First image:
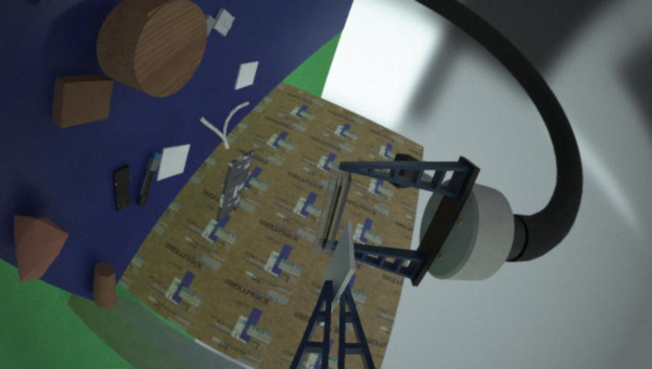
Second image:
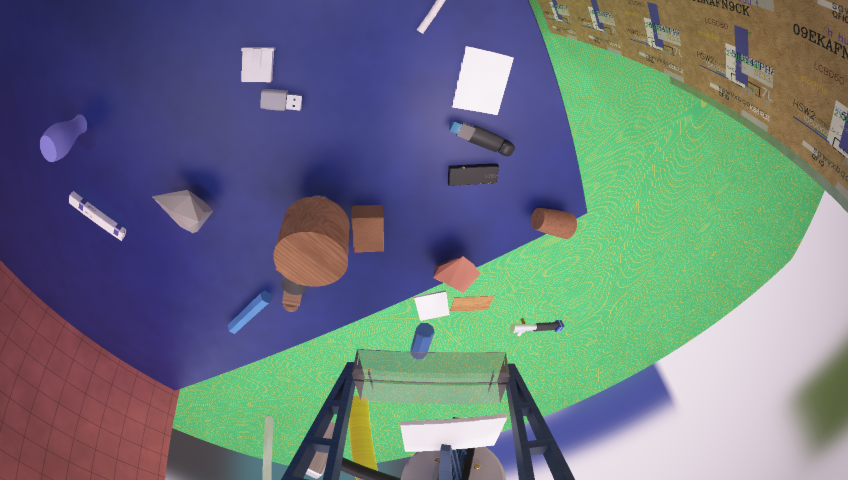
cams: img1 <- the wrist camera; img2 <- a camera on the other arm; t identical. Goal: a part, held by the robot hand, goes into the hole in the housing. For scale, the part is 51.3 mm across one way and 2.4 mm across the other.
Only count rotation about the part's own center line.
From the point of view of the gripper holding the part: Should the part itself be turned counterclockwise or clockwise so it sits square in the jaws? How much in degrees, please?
counterclockwise, 17 degrees

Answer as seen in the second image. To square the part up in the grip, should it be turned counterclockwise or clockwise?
clockwise

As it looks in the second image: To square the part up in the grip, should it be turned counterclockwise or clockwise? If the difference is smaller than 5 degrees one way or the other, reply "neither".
clockwise

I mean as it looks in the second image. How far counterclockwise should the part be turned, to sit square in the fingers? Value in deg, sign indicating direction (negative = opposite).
-17

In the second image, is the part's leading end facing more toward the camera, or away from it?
toward
